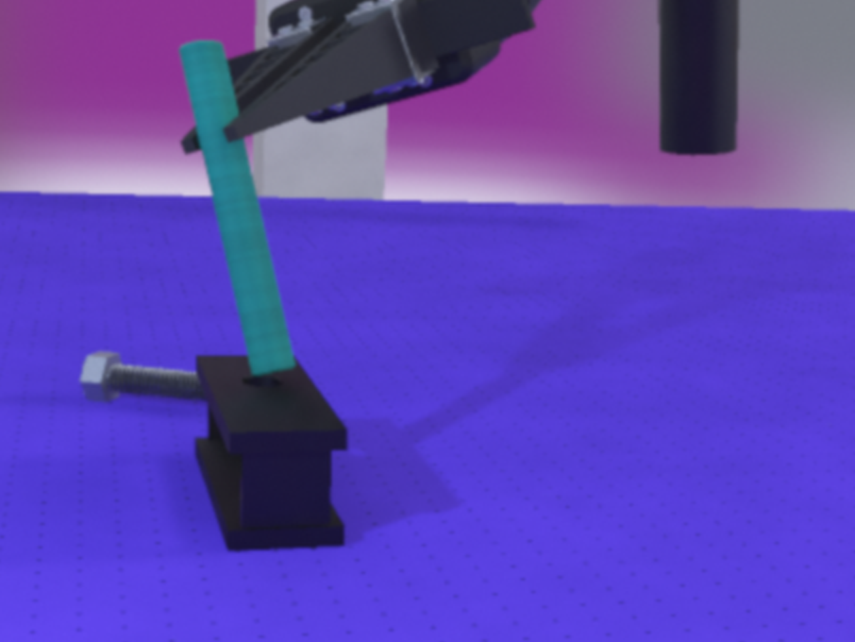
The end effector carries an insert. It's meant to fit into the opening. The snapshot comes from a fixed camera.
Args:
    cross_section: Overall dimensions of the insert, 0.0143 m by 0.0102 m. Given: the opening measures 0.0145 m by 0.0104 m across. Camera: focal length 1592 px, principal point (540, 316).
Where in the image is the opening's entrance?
(262, 380)
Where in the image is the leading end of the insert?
(274, 372)
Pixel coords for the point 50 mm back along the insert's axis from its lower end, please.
(235, 199)
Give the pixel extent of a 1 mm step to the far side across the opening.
0.8
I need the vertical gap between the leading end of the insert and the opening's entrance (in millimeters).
3 mm
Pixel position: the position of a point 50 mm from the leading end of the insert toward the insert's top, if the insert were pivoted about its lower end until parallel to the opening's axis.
(278, 195)
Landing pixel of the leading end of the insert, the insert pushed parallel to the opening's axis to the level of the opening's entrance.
(274, 382)
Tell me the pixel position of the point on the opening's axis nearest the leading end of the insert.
(262, 370)
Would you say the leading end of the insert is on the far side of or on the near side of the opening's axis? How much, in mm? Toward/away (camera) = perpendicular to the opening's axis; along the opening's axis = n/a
Hard to tell from this view: somewhere between 10 mm to the near side and 2 mm to the far side. A closer look or another angle would help.
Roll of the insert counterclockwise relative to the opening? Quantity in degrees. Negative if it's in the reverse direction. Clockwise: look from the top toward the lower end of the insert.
-37
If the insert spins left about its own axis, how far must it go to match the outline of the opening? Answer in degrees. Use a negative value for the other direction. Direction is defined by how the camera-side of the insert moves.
-37
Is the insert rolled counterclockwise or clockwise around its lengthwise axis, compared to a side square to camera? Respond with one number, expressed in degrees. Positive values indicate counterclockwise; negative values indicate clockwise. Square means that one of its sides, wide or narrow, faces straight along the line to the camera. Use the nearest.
-30
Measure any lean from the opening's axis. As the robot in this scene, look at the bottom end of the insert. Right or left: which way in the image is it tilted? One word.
right
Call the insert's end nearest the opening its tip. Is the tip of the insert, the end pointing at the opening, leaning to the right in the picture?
Yes
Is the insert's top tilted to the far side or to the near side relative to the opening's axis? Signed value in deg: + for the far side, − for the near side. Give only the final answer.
+12
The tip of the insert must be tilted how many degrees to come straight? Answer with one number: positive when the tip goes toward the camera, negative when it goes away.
-12°
